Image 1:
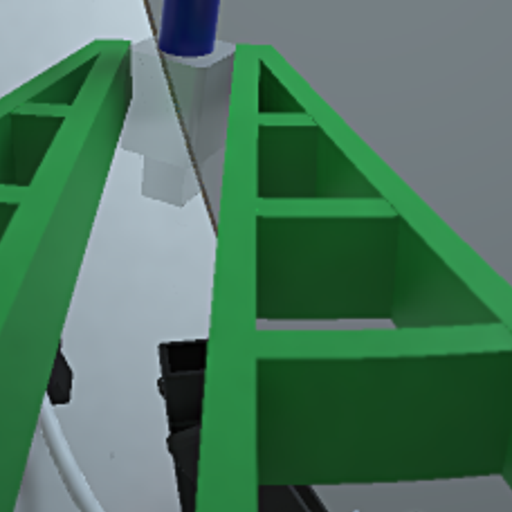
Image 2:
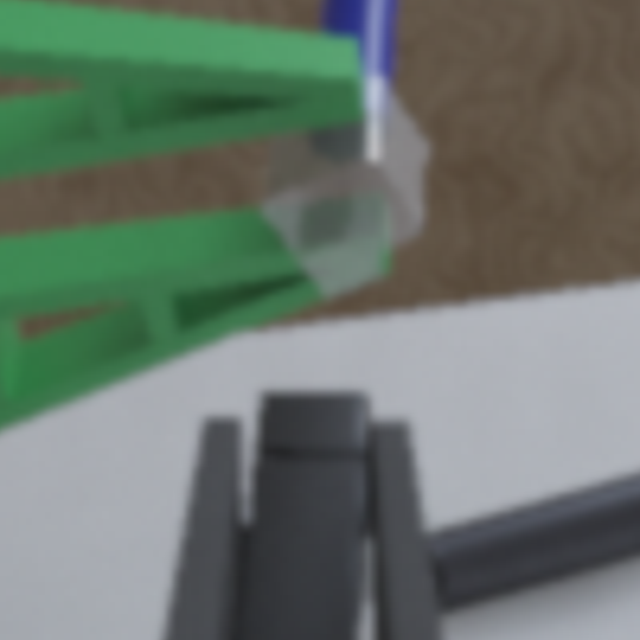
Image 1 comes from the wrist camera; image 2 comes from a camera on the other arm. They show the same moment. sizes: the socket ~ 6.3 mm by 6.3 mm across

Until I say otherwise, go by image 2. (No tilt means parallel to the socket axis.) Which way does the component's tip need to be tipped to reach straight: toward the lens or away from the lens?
Toward the lens, by 9°.

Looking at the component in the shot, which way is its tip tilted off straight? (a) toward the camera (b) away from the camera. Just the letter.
b

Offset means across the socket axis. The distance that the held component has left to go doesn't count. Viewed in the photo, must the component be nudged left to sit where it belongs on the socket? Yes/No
Yes

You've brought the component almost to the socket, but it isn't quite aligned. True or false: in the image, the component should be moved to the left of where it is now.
True

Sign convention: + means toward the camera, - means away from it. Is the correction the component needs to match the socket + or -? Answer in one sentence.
The correction is +.

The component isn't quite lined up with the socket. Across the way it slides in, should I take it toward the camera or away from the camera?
toward
